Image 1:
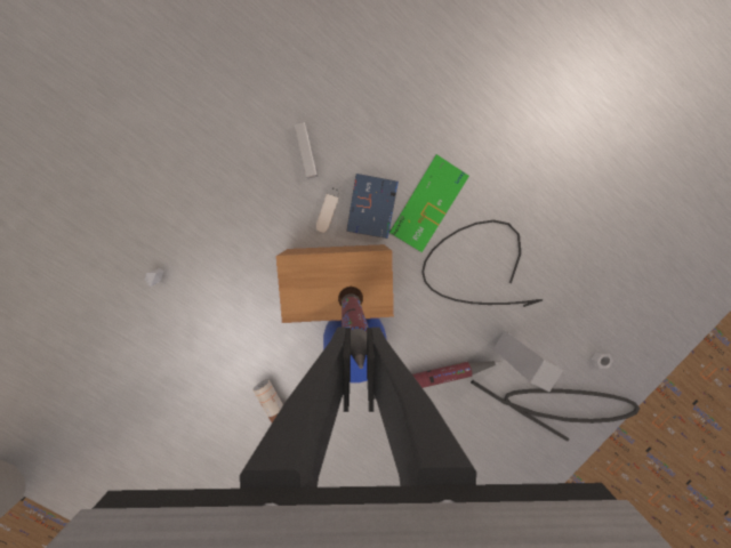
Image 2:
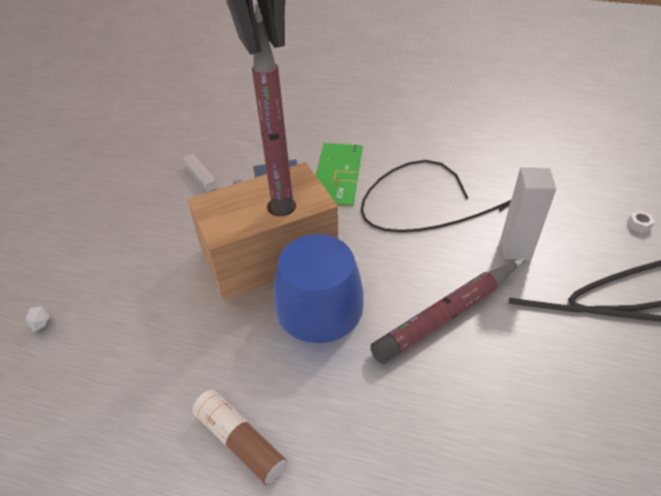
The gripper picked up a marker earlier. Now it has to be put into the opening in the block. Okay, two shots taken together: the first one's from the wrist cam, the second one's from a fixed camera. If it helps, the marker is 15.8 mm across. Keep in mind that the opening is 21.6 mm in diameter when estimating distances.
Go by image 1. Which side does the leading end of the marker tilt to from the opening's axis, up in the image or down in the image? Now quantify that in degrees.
down, 4.2°

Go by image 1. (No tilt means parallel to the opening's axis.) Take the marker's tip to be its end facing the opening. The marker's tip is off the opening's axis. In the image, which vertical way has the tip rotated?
Down

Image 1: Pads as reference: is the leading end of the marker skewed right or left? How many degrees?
left, 3.1°

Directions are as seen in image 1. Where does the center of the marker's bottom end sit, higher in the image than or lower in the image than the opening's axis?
lower

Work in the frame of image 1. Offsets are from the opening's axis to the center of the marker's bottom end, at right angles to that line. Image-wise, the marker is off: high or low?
Low

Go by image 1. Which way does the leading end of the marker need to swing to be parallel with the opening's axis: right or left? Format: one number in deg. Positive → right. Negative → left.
+0.7
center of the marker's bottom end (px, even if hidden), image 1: (350, 302)
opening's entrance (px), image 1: (350, 298)
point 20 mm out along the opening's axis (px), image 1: (351, 304)
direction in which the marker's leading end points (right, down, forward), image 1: [-0.07, -0.11, 0.99]
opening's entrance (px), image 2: (281, 206)
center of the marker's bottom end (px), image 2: (283, 208)
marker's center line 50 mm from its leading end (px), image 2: (275, 149)
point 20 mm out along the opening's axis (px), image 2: (278, 185)
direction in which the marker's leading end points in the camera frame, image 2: [0.04, 0.74, 0.67]
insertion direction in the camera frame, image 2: [0.03, 0.69, 0.72]
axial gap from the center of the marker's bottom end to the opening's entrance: 1 mm
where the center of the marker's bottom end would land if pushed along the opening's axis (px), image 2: (283, 209)
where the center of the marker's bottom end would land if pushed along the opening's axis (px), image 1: (350, 302)
